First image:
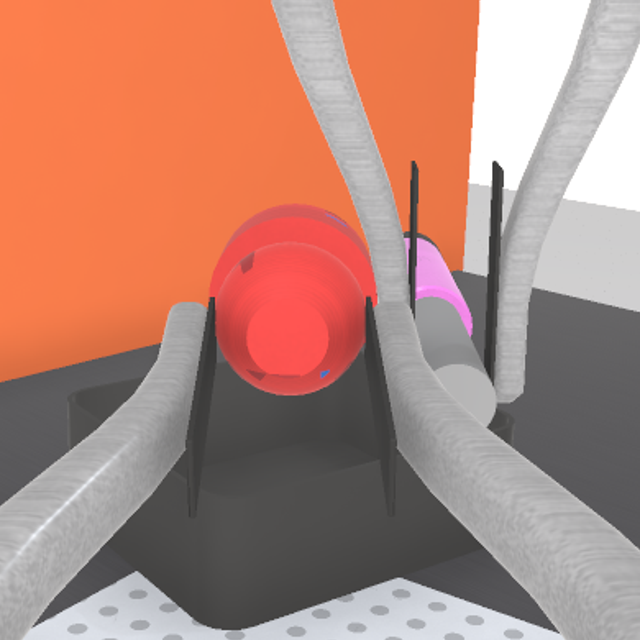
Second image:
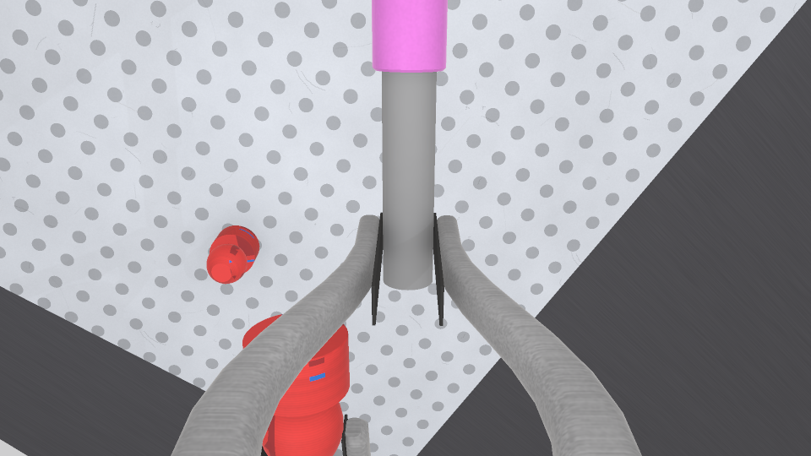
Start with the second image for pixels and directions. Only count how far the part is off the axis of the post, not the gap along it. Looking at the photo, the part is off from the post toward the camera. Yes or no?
Yes

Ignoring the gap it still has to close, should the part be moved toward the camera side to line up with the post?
No

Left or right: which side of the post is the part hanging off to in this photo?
left
